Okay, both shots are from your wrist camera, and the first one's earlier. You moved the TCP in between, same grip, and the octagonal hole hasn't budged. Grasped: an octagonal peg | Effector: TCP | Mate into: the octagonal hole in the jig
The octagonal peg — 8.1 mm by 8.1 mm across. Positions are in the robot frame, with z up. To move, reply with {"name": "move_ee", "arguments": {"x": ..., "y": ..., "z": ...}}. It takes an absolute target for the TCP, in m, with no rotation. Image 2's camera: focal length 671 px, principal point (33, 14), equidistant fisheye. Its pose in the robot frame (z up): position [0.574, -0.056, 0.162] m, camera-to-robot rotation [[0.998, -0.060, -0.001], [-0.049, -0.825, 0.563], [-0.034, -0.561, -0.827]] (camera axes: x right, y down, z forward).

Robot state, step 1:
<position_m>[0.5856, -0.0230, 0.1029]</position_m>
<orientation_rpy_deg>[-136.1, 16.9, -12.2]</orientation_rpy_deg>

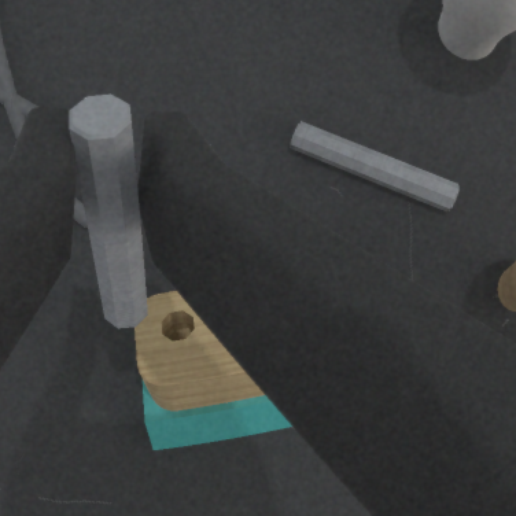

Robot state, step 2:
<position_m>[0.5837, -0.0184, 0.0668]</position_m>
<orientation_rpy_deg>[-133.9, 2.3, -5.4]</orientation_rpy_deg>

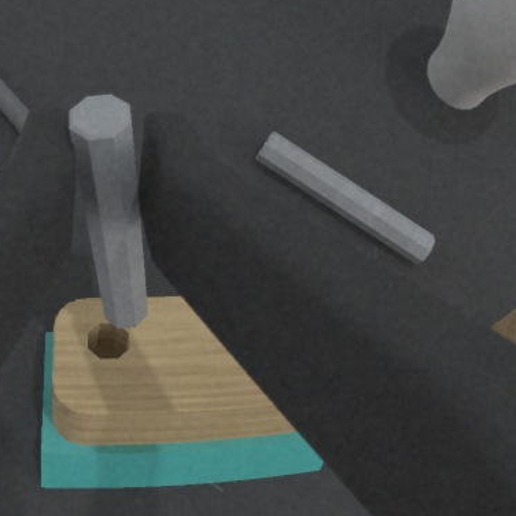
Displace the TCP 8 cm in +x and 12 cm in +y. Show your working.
Now at [0.5837, -0.0184, 0.0668]
Move by [0.0800, 0.1200, 0.0000]
x: 0.5837 + 0.0800 = 0.6637
y: -0.0184 + 0.1200 = 0.1016
z: 0.0668 + 0.0000 = 0.0668
So: {"name": "move_ee", "arguments": {"x": 0.6637, "y": 0.1016, "z": 0.0668}}
